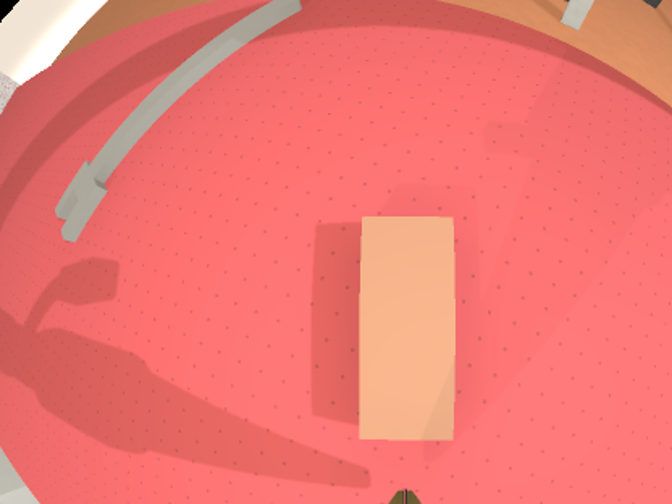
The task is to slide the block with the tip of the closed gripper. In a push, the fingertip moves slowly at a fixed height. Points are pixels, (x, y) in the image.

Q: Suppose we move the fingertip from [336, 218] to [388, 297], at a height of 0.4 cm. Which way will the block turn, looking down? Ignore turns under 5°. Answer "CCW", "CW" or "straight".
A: CW
